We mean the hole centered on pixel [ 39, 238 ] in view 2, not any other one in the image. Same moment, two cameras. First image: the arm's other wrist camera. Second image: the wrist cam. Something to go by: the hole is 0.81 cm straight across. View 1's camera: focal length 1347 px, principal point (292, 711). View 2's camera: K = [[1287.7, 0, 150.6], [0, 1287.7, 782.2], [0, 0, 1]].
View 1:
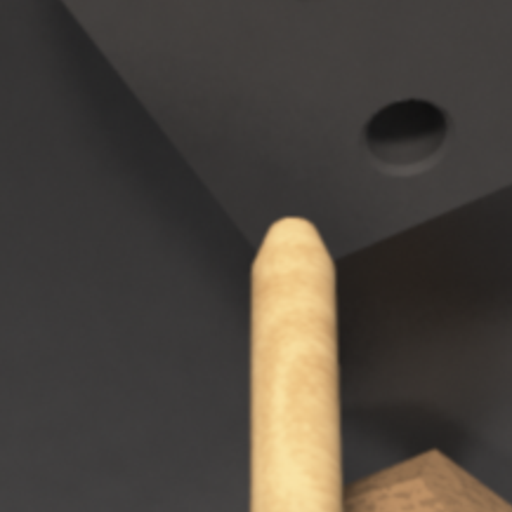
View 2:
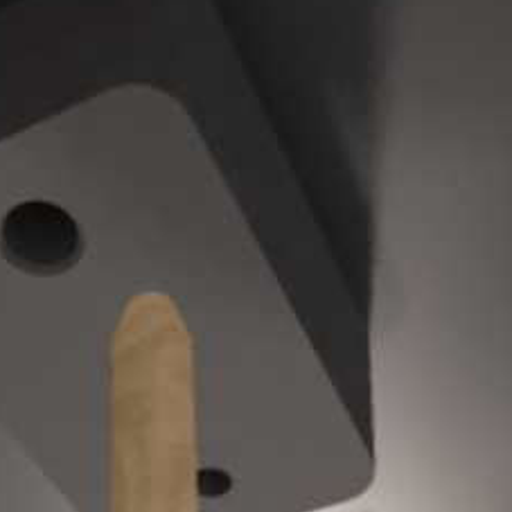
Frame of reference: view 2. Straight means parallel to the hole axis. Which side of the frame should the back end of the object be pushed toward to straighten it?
Left

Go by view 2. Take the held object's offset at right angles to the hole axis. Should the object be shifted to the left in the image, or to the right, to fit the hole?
It should be shifted to the left.

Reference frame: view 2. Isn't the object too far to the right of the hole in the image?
Yes

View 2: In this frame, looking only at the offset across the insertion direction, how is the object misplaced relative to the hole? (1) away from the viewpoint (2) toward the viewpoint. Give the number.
2

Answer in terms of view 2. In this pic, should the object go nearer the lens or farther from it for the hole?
Farther
